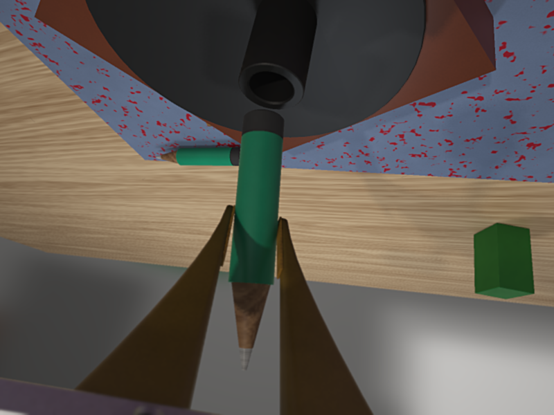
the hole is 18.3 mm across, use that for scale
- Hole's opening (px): [270, 88]
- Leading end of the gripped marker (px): [264, 118]
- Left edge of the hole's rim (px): [248, 83]
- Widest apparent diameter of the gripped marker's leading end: 36 px
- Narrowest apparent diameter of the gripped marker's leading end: 17 px
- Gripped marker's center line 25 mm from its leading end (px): [259, 173]
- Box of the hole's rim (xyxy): [248, 72, 292, 103]
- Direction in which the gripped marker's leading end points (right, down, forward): [0.06, -0.97, 0.23]
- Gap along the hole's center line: 6.3 mm
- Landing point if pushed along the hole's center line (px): [266, 106]
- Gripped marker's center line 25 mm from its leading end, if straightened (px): [252, 168]
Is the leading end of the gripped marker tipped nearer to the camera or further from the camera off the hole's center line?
Nearer
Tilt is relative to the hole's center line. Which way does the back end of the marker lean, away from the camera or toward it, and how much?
Away from the camera, 7 degrees.
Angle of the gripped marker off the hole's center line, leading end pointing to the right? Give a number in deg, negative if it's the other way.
-8
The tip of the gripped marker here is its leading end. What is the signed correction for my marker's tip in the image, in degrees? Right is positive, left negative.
8°
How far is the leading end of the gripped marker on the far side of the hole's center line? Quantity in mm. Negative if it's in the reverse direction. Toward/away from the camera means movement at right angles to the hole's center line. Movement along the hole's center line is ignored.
12.0
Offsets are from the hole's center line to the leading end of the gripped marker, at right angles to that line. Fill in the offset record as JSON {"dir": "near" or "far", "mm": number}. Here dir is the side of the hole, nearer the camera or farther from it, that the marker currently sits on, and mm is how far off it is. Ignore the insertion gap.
{"dir": "far", "mm": 12.0}
